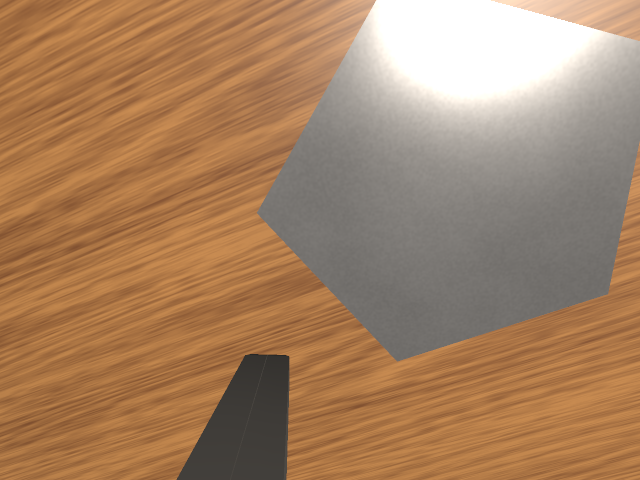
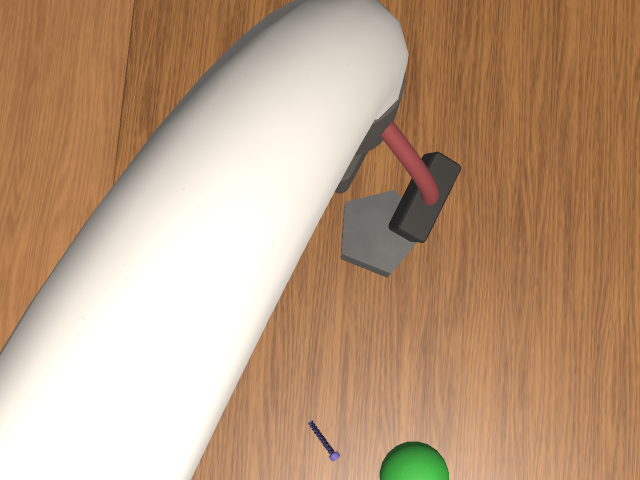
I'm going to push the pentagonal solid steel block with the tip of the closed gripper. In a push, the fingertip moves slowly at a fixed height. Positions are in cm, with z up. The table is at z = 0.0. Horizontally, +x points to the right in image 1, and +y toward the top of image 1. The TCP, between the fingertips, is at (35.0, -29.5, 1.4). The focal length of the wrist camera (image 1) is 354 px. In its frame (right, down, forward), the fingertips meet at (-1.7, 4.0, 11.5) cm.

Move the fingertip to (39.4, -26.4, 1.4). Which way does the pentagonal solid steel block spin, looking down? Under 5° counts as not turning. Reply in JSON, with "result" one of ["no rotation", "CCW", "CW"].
{"result": "CCW"}

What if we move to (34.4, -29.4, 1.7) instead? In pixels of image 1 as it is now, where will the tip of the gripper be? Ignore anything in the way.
(247, 362)

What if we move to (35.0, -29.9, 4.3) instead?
(250, 450)
